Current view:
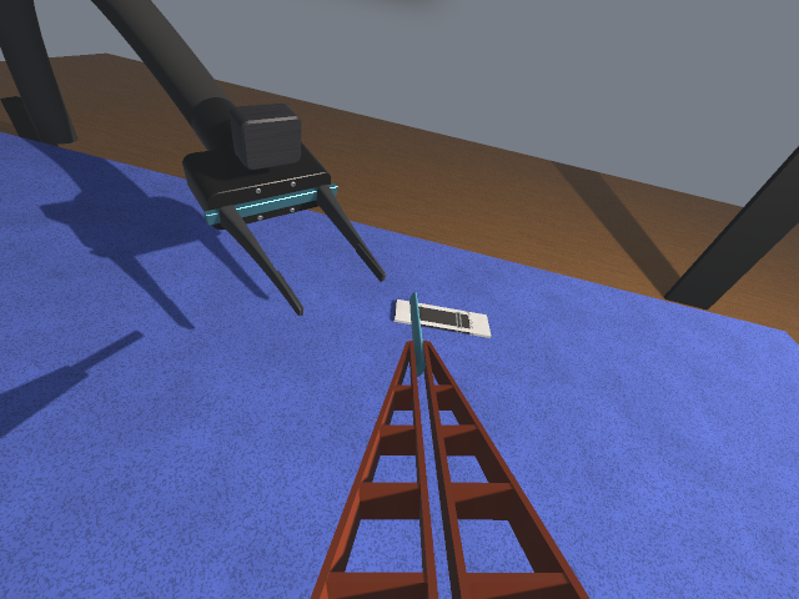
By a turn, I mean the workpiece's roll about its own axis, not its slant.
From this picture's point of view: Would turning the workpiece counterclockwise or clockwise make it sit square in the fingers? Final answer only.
Counterclockwise

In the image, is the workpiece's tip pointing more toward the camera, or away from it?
Away

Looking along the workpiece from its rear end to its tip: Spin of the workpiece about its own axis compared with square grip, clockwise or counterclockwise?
Clockwise
